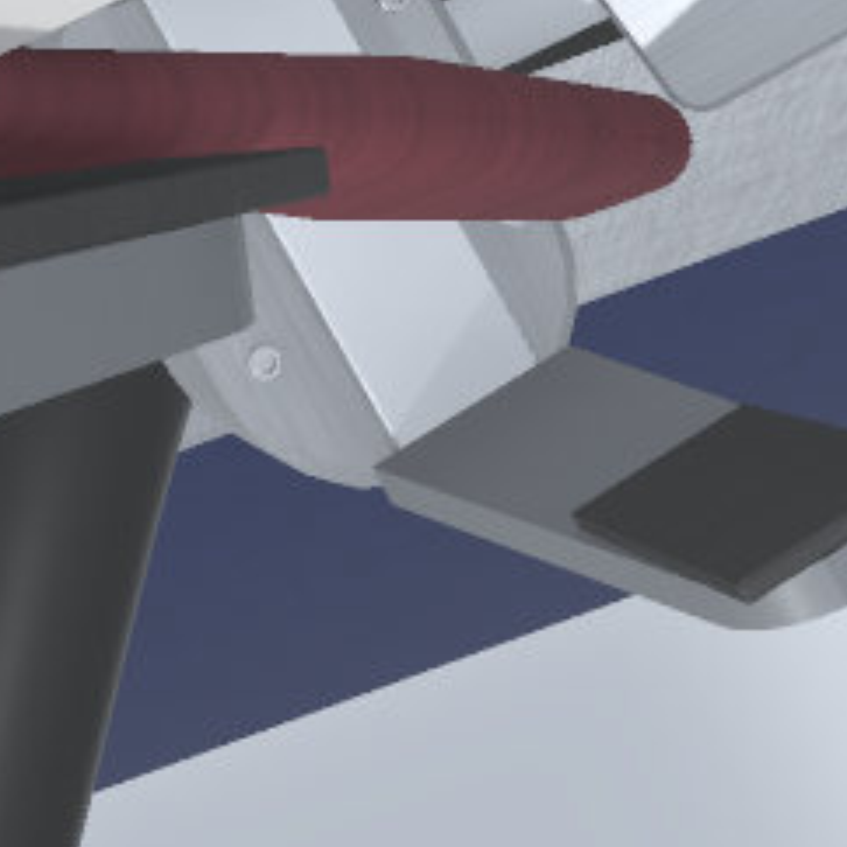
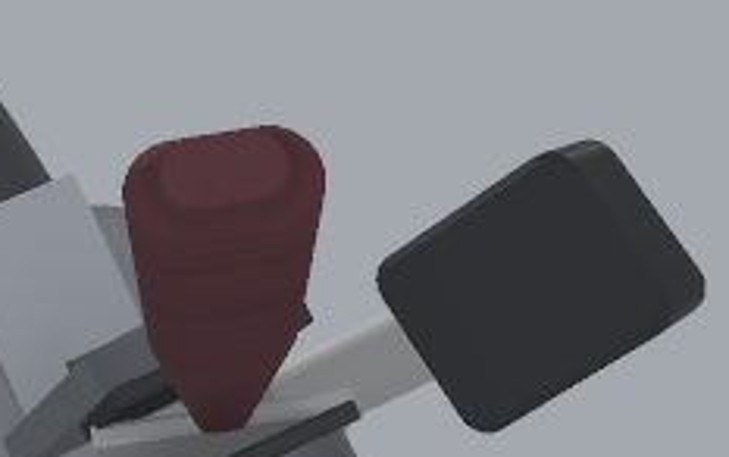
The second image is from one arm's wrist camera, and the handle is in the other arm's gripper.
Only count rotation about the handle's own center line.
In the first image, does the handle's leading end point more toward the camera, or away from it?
away

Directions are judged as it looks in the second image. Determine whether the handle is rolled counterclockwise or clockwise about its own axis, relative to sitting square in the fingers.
clockwise

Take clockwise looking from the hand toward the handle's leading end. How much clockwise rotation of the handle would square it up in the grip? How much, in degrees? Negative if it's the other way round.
16

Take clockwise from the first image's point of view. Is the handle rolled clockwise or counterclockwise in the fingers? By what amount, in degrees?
counterclockwise, 16°

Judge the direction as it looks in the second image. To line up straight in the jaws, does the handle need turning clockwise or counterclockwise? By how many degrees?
counterclockwise, 16°
